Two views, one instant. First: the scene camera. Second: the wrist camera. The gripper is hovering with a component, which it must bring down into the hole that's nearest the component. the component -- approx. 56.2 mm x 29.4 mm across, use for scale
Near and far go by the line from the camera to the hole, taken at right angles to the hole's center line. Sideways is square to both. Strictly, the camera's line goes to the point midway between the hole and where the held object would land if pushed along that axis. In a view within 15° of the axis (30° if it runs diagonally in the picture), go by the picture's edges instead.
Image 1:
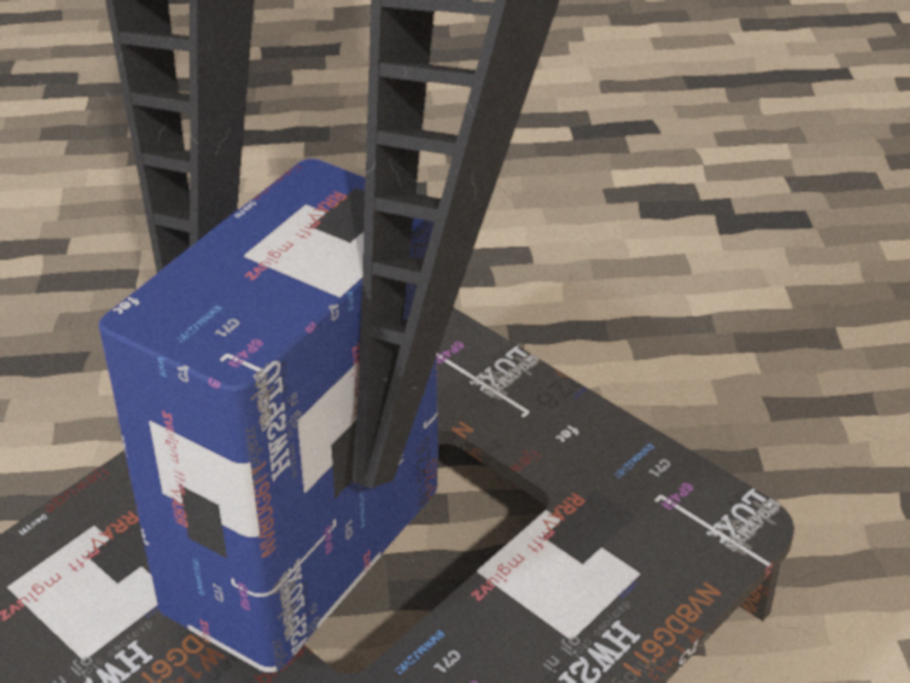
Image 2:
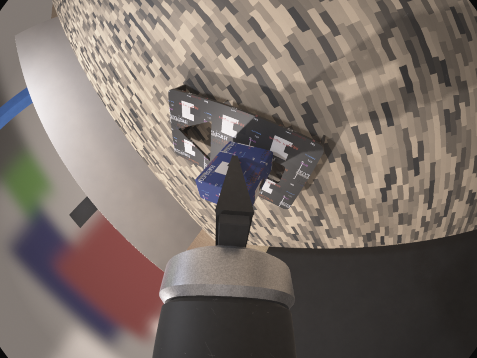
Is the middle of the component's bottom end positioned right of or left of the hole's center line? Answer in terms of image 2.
Left
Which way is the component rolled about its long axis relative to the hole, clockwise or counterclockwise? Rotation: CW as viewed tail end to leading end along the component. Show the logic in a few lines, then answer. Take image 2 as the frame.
Across its leading end, its midline runs from (229, 150) to (272, 161)
Matched to the hole, that would run from (229, 147) to (271, 164)
So it's rolled about 11° counterclockwise
Final answer: Counterclockwise
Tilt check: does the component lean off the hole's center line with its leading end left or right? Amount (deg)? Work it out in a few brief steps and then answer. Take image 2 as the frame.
Leading end at (250, 155)
20 mm back along its center line: (243, 165)
If it were straight, that would be at (242, 165)
The difference has a component of 0.8 px right
At about 0.89 px/mm, that's 0.8 / 0.89 = 0.9 mm
Its tail end leans asin(0.9 / 20) = 3° that way, so its leading end points left
Final answer: 3 degrees left
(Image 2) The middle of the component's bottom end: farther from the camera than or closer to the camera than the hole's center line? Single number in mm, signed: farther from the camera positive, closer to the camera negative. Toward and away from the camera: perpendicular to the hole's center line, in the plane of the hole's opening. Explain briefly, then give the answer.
Image 2: leading end at (250, 155), hole at (260, 165)
Image 1: leading end at (303, 544), hole at (401, 542)
Let g be the gap along the axis, d the offset away from image 2's camera, and s the offset to the right in image 2
s ≈ -17.7 mm
In image 2 it looks -3.3 mm out along the axis: 0.7 g + 0.72 d + 0.04 s = -3.3
In image 1 it looks 1.4 mm out along the axis: 0.63 g - 0.69 d + 0.34 s = 1.4
Solving: g = 3.8 mm, d = -7.3 mm
Final answer: -7.3
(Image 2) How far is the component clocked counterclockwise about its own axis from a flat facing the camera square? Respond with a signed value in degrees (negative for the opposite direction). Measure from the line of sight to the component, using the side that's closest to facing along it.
27
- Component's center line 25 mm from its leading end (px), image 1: (294, 455)
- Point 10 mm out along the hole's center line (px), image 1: (398, 510)
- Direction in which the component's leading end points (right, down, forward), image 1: [-0.01, 0.75, 0.66]
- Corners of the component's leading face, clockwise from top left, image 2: (229, 141), (273, 151), (271, 170), (230, 159)
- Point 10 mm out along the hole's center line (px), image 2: (257, 170)
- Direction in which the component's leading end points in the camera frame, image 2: [0.43, -0.65, 0.63]
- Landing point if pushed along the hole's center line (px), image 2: (251, 153)
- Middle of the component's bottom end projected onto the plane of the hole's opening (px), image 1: (305, 556)
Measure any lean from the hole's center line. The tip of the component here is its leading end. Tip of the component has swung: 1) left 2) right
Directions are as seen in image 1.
1
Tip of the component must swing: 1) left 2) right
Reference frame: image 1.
2
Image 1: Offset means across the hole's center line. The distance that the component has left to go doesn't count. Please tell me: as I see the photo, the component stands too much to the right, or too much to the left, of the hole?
Too much to the left
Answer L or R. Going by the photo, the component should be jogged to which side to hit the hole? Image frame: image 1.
R
